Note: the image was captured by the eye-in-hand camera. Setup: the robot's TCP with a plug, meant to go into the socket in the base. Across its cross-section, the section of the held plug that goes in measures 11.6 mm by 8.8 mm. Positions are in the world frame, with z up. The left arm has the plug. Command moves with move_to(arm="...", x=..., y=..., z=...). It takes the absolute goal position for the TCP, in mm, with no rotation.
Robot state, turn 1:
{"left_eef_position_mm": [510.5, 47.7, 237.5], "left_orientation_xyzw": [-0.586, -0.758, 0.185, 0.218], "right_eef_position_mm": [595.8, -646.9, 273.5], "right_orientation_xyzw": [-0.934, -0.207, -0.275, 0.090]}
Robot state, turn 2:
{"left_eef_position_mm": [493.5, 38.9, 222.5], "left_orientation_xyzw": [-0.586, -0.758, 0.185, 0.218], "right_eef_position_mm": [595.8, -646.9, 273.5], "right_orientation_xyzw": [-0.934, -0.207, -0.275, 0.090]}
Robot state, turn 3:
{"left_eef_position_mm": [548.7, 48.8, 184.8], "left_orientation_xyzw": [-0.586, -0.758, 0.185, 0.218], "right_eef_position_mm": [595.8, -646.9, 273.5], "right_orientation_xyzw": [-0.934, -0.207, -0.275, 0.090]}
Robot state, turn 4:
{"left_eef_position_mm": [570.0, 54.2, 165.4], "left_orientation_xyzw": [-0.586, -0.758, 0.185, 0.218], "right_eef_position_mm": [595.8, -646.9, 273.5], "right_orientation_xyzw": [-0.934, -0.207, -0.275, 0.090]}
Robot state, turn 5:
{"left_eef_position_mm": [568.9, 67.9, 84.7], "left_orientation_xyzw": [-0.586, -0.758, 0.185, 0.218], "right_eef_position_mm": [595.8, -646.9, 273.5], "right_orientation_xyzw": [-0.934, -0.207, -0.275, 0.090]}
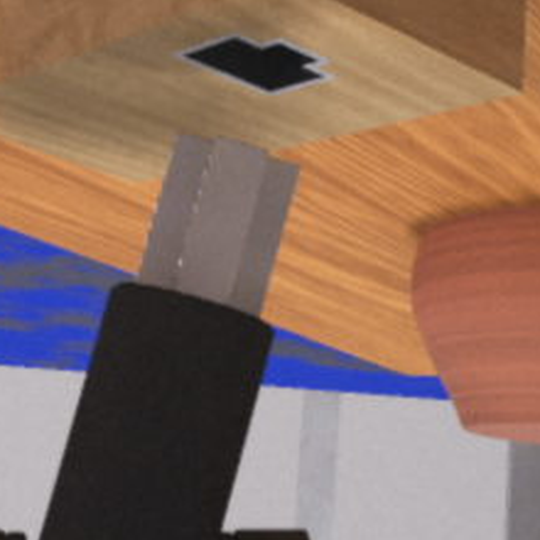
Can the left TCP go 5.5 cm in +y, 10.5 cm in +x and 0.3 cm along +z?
move_to(arm="left", x=673.9, y=122.9, z=87.7)

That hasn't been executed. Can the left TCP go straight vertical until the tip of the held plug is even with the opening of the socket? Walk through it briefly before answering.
Now at [568.9, 67.9, 84.7]
Move by [0.0, 0.0, -8.6]
x: 568.9 + 0.0 = 568.9
y: 67.9 + 0.0 = 67.9
z: 84.7 - 8.6 = 76.1
Final answer: move_to(arm="left", x=568.9, y=67.9, z=76.1)
